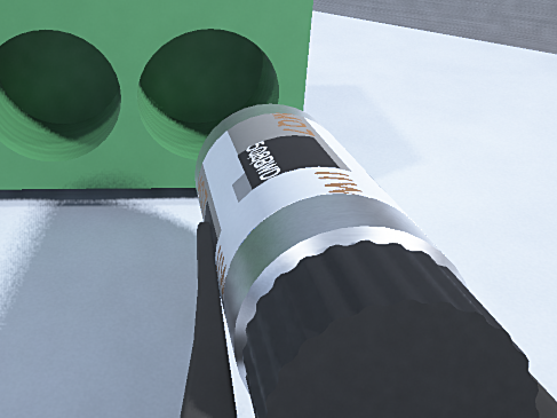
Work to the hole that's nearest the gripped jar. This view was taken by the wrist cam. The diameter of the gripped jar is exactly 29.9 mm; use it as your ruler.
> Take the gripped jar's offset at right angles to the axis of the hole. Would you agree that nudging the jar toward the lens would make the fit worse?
No
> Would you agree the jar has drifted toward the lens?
No
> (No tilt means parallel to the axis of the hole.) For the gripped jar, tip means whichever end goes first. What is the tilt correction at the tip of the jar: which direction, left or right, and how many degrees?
Right, 2.8°
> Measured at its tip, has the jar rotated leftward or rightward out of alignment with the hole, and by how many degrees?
Leftward, 2.8°
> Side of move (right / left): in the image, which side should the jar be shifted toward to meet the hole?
Left
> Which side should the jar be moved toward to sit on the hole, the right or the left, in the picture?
left
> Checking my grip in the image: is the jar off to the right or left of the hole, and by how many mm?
Right, 7.4 mm
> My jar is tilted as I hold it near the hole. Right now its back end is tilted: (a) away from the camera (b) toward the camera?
b
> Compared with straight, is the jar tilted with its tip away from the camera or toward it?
It's tilted with its tip away from the camera.
